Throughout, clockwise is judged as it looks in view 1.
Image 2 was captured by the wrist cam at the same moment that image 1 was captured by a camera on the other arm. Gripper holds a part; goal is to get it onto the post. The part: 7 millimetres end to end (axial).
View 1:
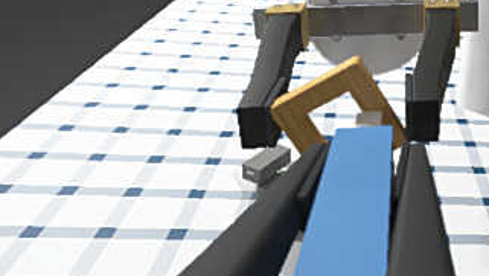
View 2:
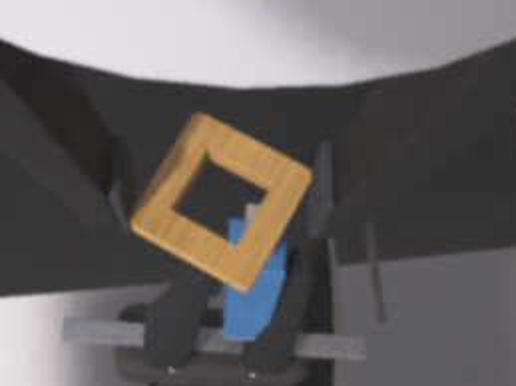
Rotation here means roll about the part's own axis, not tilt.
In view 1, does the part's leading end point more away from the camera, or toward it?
Toward

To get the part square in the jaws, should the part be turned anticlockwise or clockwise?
Clockwise
